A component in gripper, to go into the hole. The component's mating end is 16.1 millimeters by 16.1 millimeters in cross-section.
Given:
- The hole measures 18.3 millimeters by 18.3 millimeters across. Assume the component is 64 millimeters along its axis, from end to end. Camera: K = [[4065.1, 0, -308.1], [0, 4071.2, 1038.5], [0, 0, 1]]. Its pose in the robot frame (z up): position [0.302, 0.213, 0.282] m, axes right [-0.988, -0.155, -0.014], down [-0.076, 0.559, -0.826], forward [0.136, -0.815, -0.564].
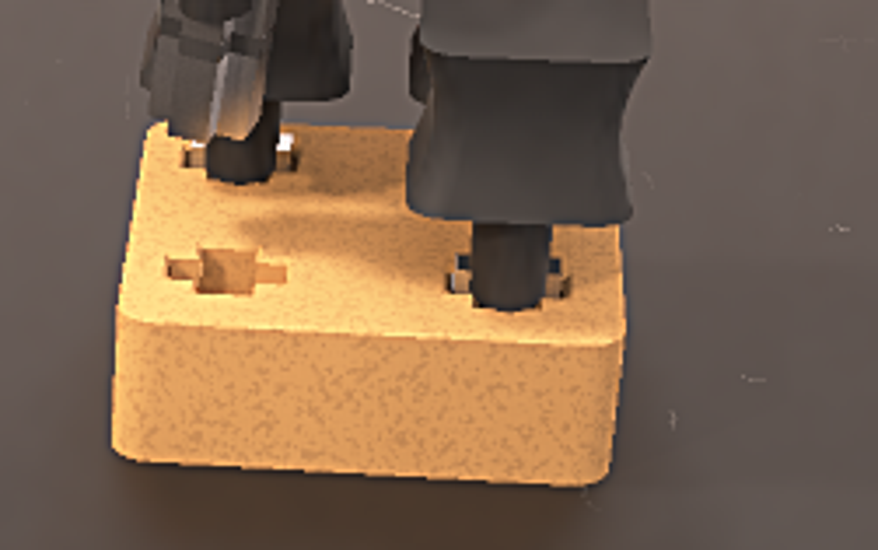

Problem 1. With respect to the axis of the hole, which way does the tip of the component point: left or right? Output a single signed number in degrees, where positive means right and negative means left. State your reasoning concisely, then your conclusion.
Tip at (202, 120)
10 mm back along its center line: (211, 61)
If it were straight, that would be at (206, 58)
The difference has a component of 5.5 px right
At about 6.52 px/mm, that's 5.5 / 6.52 = 0.8 mm
Its tail end leans asin(0.8 / 10) = 5° that way, so its tip points left
Answer: -5

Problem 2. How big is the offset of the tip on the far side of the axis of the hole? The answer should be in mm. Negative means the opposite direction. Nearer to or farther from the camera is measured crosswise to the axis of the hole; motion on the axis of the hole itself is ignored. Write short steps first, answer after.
Tip at (202, 120), hole at (227, 268)
Gap along the axis ≈ 18.2 mm
Pushed straight in, it lands at (196, 230)
Its miss has a component of 37.0 px away from the camera
Scale that way ≈ 2.57 px/mm
Offset = 37.0 / 2.57 = 14.4 mm
Answer: +14.4

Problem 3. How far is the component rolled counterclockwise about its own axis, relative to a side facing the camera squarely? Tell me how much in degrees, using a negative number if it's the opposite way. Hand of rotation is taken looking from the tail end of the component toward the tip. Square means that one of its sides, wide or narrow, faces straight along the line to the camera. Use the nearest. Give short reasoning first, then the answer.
Across its tip, its midline runs from (156, 108) to (249, 132)
Square to the camera, that would run from (154, 114) to (251, 126)
So it's rolled about 15° clockwise
Answer: -15

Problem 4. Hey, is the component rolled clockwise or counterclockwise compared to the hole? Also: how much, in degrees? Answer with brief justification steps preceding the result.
Across its tip, its midline runs from (156, 108) to (249, 132)
Matched to the hole, that would run from (154, 114) to (251, 126)
So it's rolled about 16° clockwise
Answer: 16 deg clockwise

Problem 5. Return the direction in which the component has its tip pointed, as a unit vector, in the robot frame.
[0.09, -0.09, -0.99]

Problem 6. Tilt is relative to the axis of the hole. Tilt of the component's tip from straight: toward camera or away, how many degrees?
Away, 5°

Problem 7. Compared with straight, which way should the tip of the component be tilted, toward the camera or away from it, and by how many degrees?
Toward the camera, 5°

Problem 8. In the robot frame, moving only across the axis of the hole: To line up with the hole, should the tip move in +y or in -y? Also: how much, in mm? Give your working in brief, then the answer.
Move right ≈ 5.3 mm, along [-1.00, -0.03, 0.00]
Move away from the camera ≈ -14.4 mm, along [0.03, -1.00, 0.00]
y: 5.3 × -0.03 + -14.4 × -1.0 = 14.2 mm
Answer: 14.2 mm +y

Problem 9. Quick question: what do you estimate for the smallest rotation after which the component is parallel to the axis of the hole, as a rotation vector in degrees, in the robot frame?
[5, 5, 0]

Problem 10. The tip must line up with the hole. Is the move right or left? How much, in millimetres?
5.3 mm right

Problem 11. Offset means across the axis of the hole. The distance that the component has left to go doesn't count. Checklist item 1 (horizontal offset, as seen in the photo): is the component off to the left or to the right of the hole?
Left
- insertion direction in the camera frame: [0.01, 0.83, 0.56]
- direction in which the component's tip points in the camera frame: [-0.06, 0.76, 0.64]
